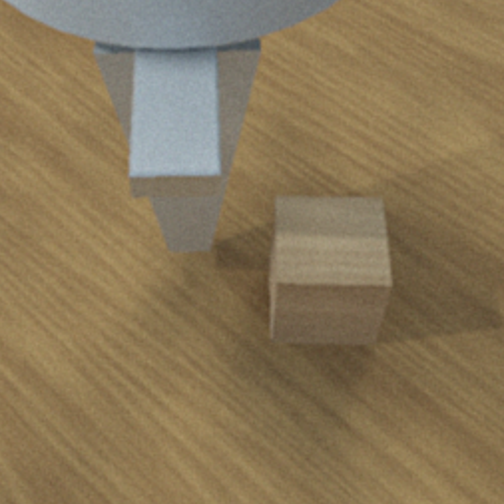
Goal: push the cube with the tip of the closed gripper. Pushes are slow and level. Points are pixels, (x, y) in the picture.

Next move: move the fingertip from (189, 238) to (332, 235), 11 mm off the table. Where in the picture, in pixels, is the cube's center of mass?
(325, 271)

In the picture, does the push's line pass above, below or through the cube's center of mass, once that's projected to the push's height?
Above it

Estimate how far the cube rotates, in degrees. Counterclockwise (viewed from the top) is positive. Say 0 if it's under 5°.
-43
